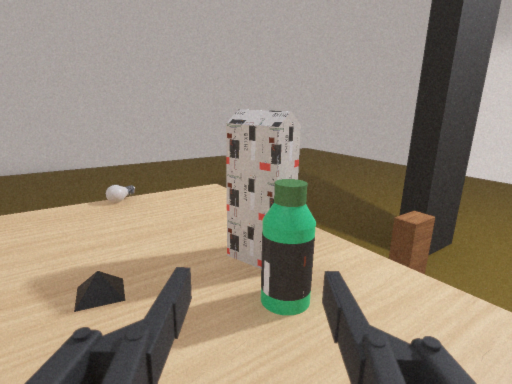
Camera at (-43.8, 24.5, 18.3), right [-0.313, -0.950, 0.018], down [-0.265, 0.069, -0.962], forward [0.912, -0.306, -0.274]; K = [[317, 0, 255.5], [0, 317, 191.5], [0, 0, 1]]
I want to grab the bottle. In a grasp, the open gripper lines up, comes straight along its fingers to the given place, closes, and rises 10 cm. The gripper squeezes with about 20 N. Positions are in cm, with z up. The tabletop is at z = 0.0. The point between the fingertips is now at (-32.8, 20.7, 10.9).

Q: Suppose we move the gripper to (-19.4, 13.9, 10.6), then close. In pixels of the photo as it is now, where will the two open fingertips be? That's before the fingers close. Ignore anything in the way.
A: (250, 193) and (314, 194)

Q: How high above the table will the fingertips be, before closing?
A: 10.6 cm

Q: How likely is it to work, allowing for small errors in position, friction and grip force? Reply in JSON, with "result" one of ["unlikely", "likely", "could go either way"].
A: {"result": "likely"}
